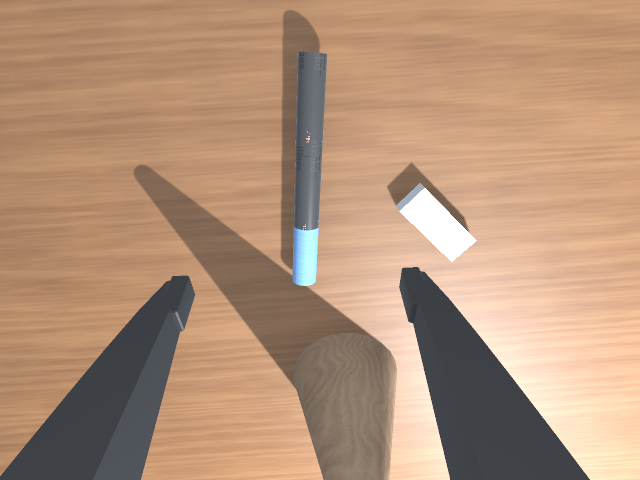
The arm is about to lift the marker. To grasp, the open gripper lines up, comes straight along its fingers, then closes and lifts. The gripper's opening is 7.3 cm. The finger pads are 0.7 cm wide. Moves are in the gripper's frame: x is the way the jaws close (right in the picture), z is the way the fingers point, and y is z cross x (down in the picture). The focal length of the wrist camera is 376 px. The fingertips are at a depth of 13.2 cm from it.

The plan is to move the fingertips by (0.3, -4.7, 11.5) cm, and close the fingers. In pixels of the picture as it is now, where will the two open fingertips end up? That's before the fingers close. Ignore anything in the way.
(230, 58) and (373, 54)

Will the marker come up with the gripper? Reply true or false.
false

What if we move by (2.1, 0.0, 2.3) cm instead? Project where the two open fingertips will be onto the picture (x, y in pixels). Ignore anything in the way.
(260, 242) and (442, 235)

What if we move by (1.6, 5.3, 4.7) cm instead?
(267, 291) and (402, 286)

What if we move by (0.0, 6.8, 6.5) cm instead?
(245, 287) and (366, 283)

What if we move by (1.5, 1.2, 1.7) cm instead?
(247, 274) and (426, 267)

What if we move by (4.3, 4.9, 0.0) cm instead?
(318, 361) and (486, 354)

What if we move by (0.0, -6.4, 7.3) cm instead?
(198, 40) and (381, 34)

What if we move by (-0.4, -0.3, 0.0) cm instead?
(179, 279) and (390, 271)

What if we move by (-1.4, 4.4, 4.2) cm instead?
(204, 288) and (347, 282)
